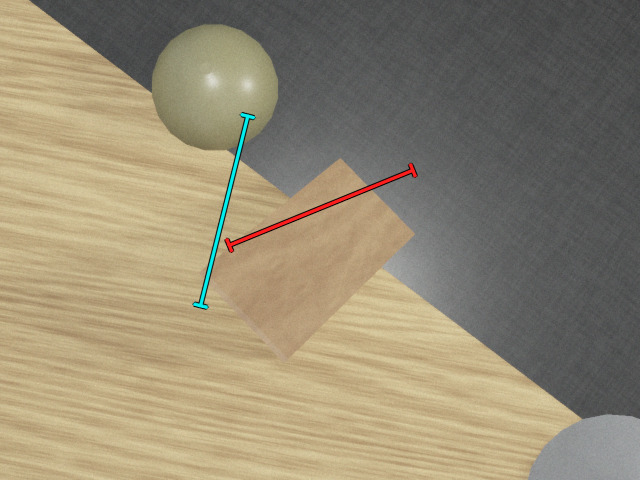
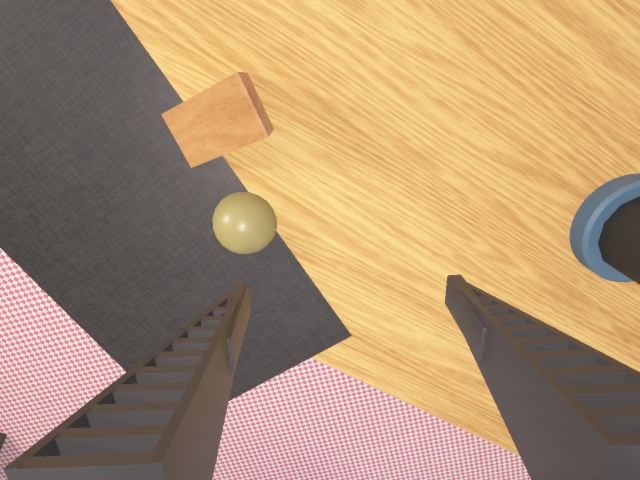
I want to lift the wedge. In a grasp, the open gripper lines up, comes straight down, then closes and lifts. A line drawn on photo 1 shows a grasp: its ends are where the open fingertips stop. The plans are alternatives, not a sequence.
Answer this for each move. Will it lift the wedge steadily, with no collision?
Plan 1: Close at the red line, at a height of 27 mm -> No
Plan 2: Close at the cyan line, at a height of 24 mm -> No
